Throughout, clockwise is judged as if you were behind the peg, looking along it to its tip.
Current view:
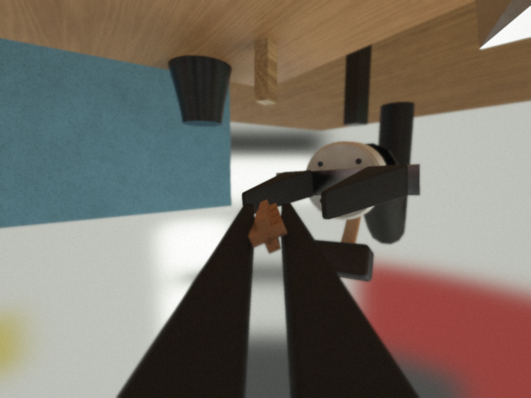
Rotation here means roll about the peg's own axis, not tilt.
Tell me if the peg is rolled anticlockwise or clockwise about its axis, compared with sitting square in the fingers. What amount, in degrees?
anticlockwise, 23°
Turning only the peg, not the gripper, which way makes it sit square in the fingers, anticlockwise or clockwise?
clockwise
